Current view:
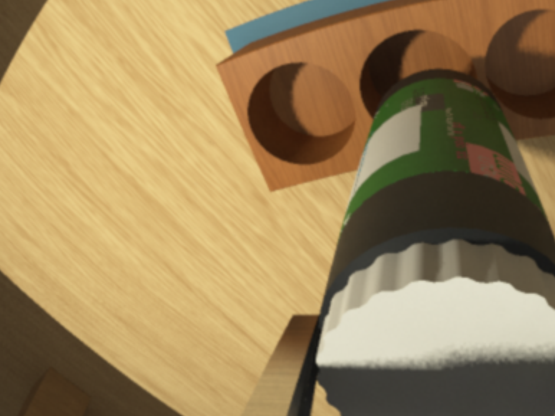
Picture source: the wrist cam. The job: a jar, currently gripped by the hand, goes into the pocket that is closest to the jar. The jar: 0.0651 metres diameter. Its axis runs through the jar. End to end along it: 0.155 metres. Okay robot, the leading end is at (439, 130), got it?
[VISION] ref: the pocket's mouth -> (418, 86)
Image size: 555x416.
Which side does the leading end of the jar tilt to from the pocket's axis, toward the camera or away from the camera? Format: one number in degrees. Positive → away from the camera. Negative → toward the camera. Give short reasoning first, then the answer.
Leading end at (439, 130)
50 mm back along its center line: (441, 174)
If it were straight, that would be at (441, 176)
The difference has a component of 2.1 px toward the camera
At about 2.18 px/mm, that's 2.1 / 2.18 = 1.0 mm
Its back end leans asin(1.0 / 50) = 1° that way, so its leading end points away from the camera
So: 1
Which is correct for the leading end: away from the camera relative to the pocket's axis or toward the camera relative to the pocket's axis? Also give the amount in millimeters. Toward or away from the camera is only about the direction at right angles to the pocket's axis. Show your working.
Leading end at (439, 130), pocket at (418, 86)
Gap along the axis ≈ 42.3 mm
Pushed straight in, it lands at (437, 103)
Its miss has a component of 17.6 px away from the camera
Scale that way ≈ 1.62 px/mm
Offset = 17.6 / 1.62 = 10.9 mm
So: away, 10.9 mm
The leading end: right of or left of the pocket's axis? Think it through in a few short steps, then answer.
Leading end at (439, 130), pocket at (418, 86)
Gap along the axis ≈ 42.3 mm
Pushed straight in, it lands at (437, 103)
Its miss has a component of 19.2 px right
Scale that way ≈ 1.77 px/mm
Offset = 19.2 / 1.77 = 10.8 mm
So: right
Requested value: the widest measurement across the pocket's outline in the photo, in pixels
118 px
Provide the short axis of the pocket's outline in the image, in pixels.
108 px
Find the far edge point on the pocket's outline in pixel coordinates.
(418, 138)
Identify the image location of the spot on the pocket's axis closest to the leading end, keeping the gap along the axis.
(416, 110)
